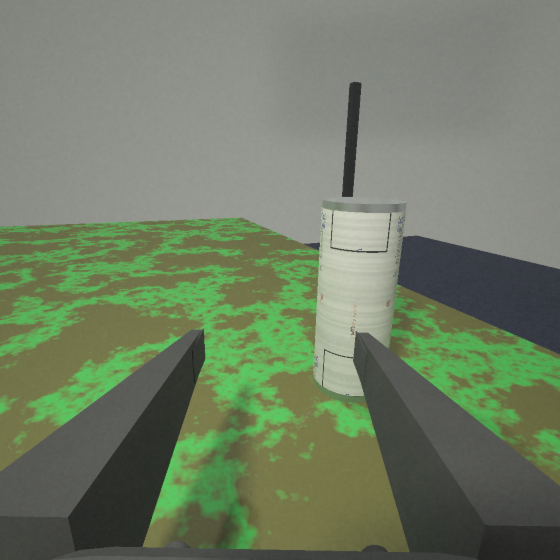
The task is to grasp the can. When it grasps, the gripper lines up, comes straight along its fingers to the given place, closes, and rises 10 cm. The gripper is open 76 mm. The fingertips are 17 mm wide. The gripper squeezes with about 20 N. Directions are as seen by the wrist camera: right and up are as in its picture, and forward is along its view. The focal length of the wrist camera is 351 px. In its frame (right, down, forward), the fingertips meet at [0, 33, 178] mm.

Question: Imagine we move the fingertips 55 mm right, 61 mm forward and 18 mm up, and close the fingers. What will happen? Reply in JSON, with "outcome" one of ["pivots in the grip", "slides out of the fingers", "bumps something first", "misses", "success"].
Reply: {"outcome": "success"}
